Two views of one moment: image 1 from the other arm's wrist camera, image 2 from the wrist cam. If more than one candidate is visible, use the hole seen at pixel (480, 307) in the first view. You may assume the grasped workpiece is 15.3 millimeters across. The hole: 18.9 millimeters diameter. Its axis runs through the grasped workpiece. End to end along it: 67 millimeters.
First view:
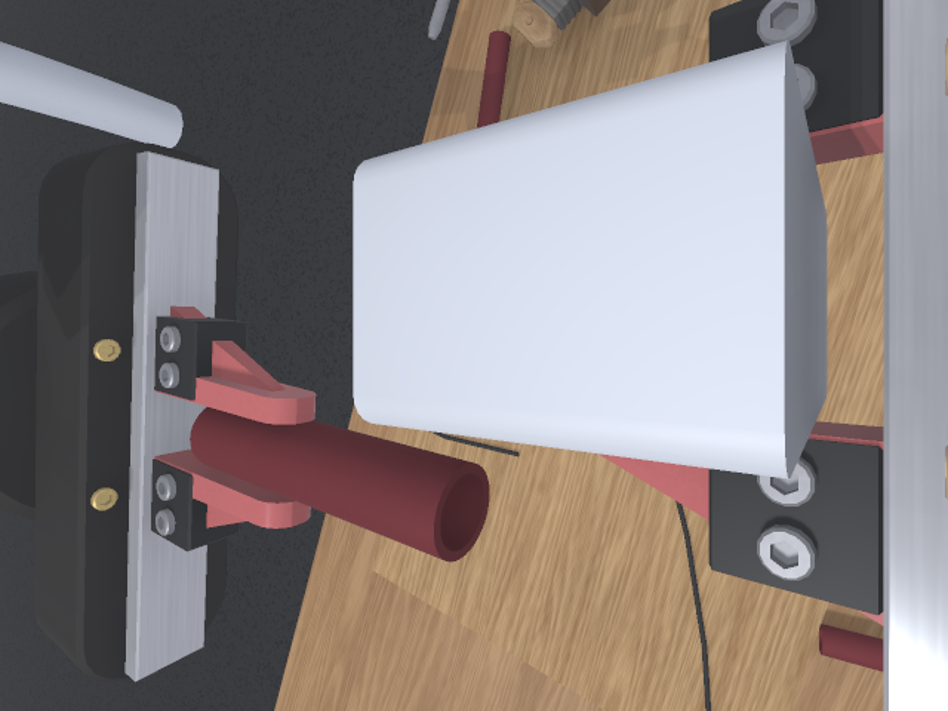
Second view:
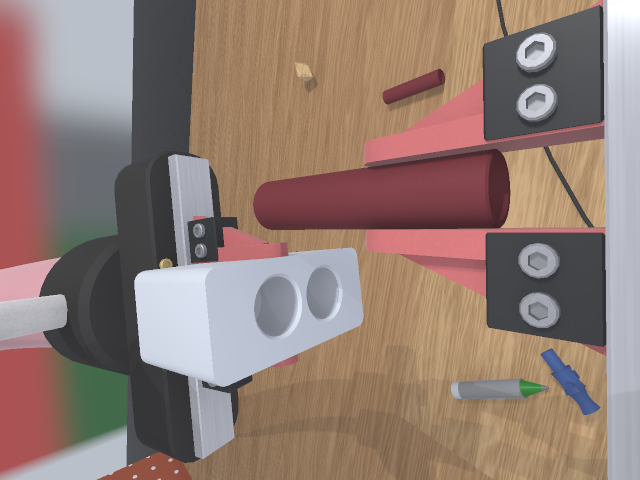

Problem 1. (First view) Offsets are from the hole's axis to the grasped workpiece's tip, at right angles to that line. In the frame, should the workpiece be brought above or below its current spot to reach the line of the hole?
Above

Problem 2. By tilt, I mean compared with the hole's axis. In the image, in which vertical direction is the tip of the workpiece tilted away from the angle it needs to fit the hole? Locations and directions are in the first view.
Down

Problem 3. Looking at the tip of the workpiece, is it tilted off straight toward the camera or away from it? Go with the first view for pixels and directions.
Away

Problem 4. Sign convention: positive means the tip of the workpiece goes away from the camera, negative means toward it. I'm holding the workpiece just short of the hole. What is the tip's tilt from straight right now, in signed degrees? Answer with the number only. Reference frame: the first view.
3

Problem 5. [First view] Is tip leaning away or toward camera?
away
